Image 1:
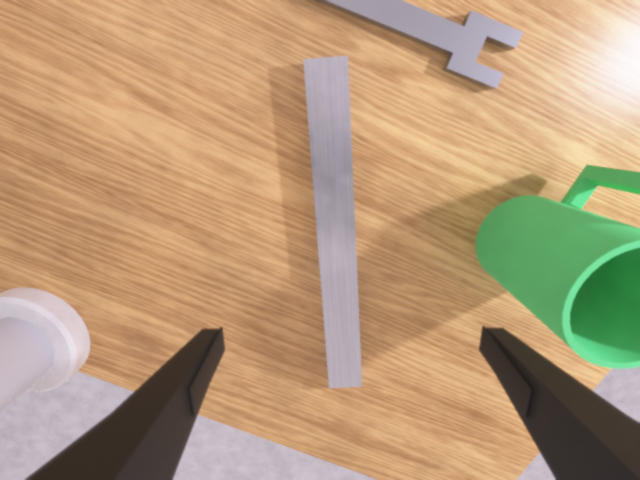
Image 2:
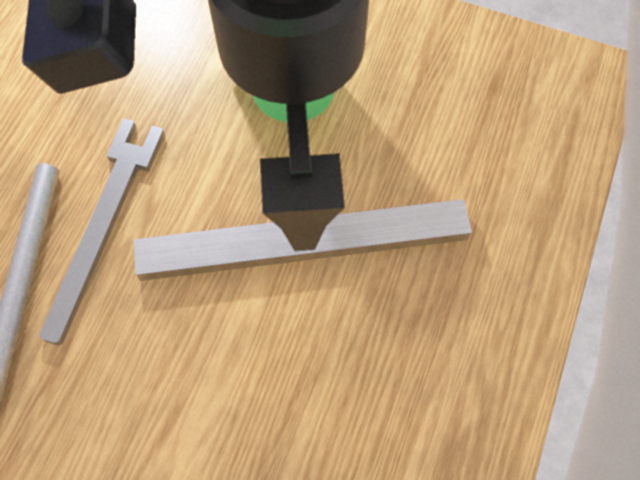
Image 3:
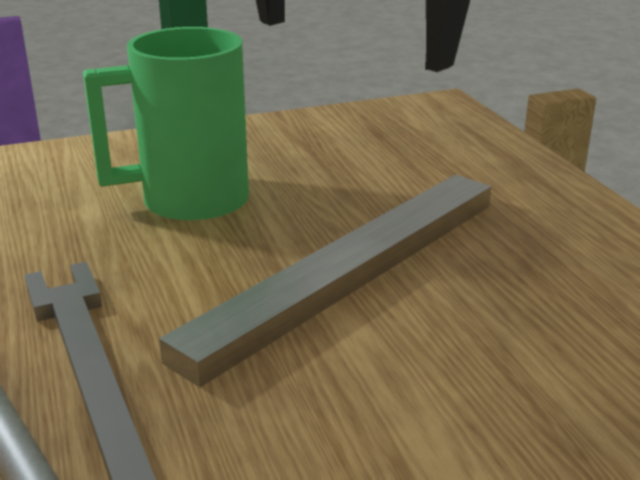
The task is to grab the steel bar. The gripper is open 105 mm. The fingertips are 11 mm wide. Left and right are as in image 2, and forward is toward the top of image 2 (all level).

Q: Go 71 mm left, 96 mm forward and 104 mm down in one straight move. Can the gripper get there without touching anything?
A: No.
